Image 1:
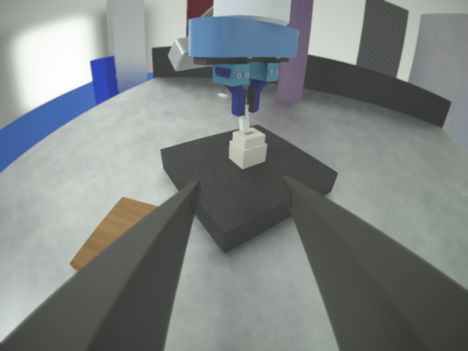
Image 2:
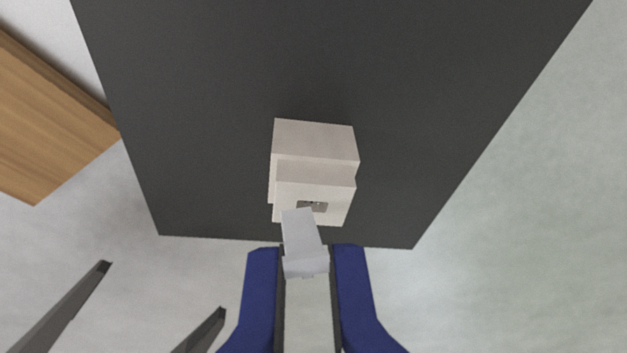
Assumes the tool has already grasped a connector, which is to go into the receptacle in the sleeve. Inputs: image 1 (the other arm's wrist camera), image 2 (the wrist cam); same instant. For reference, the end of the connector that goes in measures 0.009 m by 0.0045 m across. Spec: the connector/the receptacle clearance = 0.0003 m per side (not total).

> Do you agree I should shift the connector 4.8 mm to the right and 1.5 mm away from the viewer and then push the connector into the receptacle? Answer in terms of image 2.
Not yet. Swing the connector's tail end 7° to the left and 19° away from the viewer, pivoting on its tip. Turn it 10° clockwise, as seen from its tail end. Then make that move, and slide it straight in.

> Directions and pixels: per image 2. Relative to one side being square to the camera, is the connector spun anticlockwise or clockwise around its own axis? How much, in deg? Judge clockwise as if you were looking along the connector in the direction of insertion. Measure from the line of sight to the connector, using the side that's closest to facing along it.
clockwise, 5°
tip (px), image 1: (244, 129)
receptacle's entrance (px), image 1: (249, 133)
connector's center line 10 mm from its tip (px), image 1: (243, 118)
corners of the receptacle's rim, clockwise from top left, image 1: (243, 133), (251, 131), (255, 133), (246, 135)
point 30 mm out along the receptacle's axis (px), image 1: (251, 102)
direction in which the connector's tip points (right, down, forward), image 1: [0.08, 0.94, 0.32]
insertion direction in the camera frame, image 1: [-0.06, 0.79, 0.61]
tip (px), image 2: (296, 214)
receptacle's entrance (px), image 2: (311, 206)
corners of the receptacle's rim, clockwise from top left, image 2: (297, 200), (328, 202), (325, 213), (295, 210)
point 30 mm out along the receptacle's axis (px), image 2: (315, 305)
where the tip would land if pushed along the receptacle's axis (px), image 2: (296, 203)
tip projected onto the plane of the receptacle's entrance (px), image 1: (244, 133)

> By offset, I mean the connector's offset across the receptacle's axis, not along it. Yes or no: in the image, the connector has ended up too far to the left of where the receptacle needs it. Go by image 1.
Yes

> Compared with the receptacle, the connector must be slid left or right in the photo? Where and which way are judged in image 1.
Right
